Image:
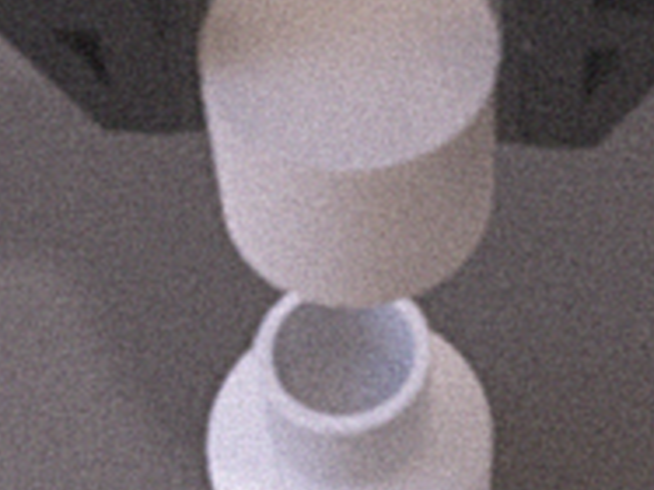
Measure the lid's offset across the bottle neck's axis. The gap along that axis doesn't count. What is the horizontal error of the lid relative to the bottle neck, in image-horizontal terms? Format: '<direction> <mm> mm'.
right 2 mm

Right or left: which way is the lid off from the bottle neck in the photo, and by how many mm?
Right, 2 mm

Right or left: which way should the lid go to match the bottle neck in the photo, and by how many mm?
Left, 2 mm
